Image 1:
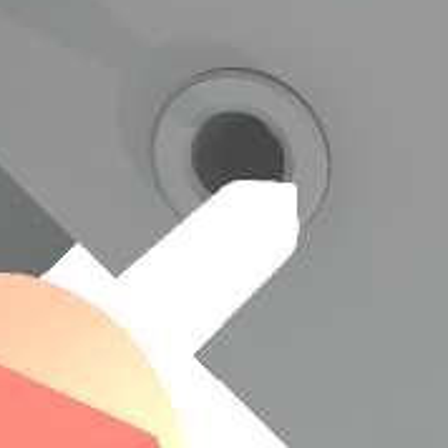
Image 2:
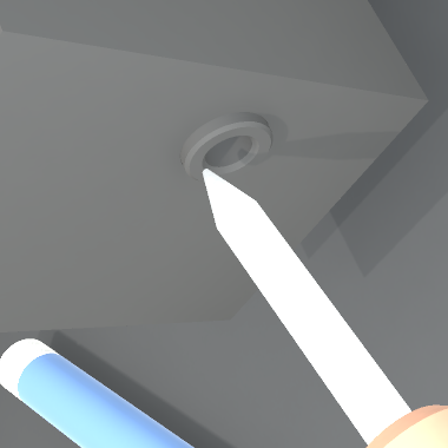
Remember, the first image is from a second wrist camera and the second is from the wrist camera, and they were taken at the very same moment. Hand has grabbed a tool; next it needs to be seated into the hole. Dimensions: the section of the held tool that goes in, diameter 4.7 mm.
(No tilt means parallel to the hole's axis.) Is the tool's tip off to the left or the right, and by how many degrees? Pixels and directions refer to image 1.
The right, 8°

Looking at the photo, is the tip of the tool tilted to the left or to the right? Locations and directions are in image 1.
To the right.

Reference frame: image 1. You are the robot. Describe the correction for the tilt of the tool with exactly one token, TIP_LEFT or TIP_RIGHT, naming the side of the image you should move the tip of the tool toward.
TIP_LEFT

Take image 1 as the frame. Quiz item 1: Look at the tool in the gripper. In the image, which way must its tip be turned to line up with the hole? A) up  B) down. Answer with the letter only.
B

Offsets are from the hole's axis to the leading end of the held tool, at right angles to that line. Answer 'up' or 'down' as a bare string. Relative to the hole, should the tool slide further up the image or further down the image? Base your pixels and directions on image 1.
up

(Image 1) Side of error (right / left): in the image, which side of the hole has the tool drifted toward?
Right
